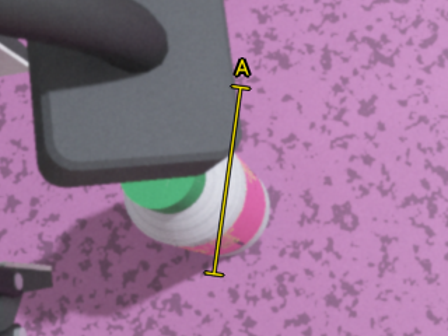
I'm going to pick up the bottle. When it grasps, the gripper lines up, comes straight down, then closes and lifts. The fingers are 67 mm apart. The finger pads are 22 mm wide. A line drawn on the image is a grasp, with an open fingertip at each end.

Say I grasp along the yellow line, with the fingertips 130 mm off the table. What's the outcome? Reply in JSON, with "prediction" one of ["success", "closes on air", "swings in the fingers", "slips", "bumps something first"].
{"prediction": "closes on air"}
